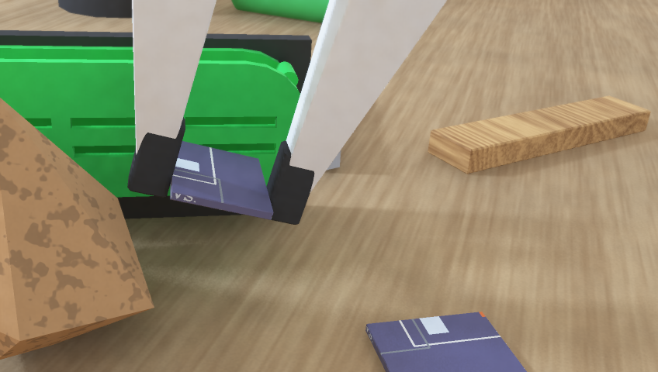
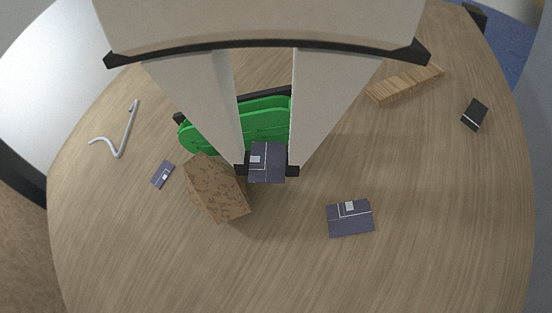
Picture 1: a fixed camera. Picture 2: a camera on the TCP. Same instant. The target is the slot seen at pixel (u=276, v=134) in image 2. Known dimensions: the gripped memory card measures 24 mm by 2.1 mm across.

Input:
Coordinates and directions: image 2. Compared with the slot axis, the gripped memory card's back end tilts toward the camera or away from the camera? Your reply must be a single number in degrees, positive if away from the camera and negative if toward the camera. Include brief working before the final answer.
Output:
If it were straight, the gripped memory card would be seen about 53° from end-on
It's seen about 53° from end-on
Its back end leans 53 - 53 = 0°
Final answer: 0
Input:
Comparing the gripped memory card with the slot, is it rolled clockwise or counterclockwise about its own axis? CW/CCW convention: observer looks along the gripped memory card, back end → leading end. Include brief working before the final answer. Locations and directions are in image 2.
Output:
Across its leading end, its midline runs from [252, 142] to [285, 142]
Matched to the slot, that would run from [253, 144] to [284, 140]
So it's rolled about 15° clockwise
Final answer: clockwise
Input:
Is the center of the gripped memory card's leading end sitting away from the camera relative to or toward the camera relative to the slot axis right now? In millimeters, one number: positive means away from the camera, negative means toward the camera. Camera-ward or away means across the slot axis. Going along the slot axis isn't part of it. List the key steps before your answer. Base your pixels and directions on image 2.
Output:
Image 2: leading end at [268, 142], slot at [276, 134]
Image 1: leading end at [214, 151], slot at [231, 149]
Let g be the gap along the axis, d the offset away from image 2's camera, and s the offset to the right in image 2
s ≈ -5.7 mm
In image 2 it looks 5.6 mm out along the axis: 0.77 g + 0.63 d + 0.01 s = 5.6
In image 1 it looks -4.4 mm across the axis (right is positive): -0.48 d + 0.88 s = -4.4
Solving: g = 8.4 mm, d = -1.3 mm
Final answer: -1.3
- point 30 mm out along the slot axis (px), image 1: [240, 197]
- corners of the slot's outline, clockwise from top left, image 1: [185, 144], [275, 143], [275, 154], [186, 155]
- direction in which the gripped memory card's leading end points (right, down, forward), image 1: [-0.20, -0.44, 0.88]
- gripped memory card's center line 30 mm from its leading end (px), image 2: [266, 179]
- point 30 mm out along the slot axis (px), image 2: [275, 169]
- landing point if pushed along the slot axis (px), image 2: [269, 133]
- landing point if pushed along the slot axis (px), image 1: [213, 140]
